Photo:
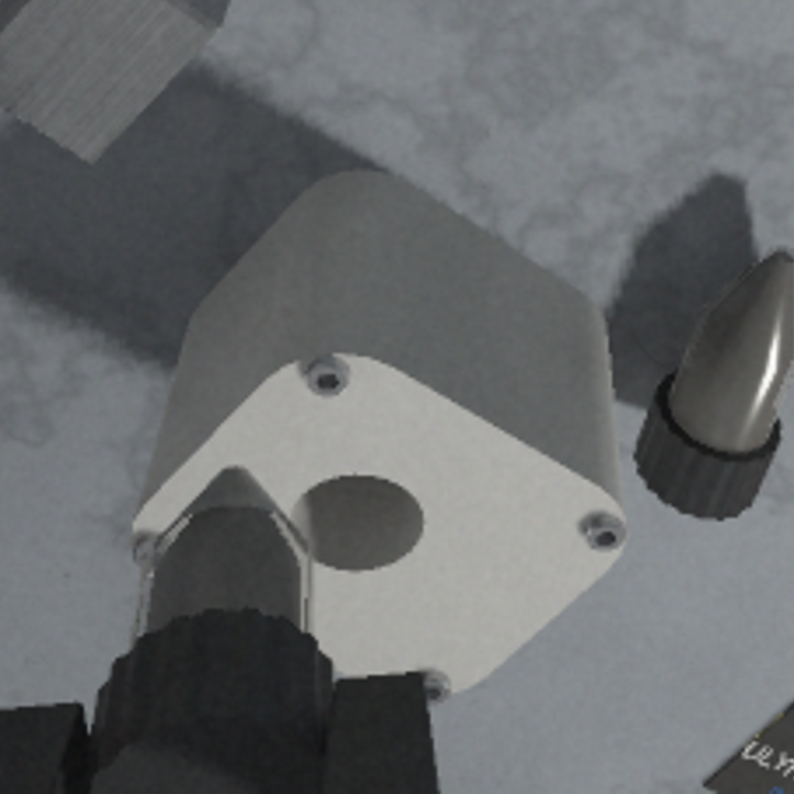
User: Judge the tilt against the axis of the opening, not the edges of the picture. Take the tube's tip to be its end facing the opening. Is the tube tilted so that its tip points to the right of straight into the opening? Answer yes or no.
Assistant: no
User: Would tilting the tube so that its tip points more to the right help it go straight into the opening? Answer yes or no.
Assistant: yes
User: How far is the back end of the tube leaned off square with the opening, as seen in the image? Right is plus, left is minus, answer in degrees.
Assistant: 5°
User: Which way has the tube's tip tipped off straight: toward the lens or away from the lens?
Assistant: Away from the lens, by 10°.
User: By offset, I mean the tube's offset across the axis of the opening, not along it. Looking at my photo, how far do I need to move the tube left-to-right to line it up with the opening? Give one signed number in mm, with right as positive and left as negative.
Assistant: +15.1 mm
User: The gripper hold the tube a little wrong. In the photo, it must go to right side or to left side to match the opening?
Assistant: Right side
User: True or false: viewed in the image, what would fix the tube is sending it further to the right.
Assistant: True
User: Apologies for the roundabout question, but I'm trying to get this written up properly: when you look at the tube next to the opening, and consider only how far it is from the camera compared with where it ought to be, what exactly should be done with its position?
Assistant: Move it farther from the camera
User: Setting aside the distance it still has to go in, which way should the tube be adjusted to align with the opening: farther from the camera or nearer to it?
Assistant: Farther
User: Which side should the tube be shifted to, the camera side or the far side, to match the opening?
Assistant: The far side, 29.3 mm.
